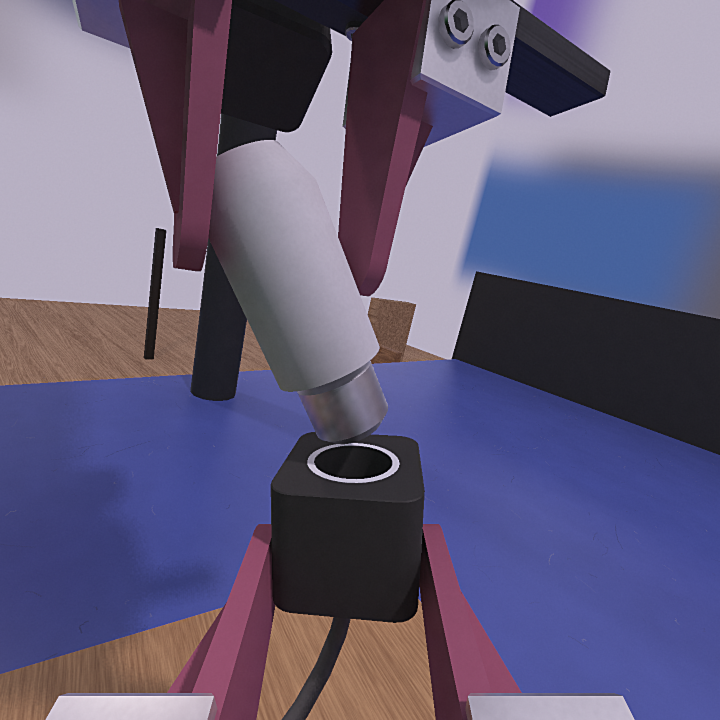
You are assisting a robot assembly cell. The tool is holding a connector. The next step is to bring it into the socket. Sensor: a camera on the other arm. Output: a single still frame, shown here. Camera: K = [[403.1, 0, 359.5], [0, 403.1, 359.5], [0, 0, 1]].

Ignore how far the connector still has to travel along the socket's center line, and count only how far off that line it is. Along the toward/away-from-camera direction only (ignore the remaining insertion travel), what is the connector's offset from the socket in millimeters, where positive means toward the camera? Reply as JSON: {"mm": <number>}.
{"mm": -2.0}
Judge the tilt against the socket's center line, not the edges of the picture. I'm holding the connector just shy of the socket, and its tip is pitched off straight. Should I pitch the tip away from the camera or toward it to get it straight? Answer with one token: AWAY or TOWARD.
TOWARD
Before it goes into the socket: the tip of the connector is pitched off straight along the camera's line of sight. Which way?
Away from the lens
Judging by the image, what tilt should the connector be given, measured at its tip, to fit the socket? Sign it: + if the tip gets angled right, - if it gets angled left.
-22.2°
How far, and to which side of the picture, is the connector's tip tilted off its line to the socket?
22.2° to the right
